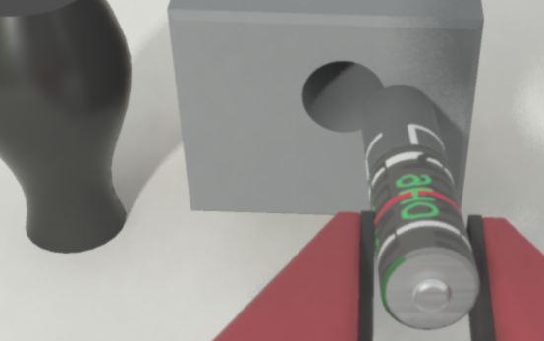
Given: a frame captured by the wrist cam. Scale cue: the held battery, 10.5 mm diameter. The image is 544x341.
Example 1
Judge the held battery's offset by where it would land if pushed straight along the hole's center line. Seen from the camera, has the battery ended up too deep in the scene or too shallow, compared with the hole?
Too deep
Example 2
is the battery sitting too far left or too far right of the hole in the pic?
too far right
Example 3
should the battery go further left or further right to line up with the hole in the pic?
further left
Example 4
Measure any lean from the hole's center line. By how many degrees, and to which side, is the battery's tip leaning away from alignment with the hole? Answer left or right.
3.6 degrees, left
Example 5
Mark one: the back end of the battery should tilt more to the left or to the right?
left
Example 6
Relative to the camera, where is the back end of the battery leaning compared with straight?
Toward the camera
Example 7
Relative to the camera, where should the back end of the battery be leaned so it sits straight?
Away from the camera
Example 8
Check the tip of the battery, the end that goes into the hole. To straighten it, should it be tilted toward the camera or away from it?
Toward the camera
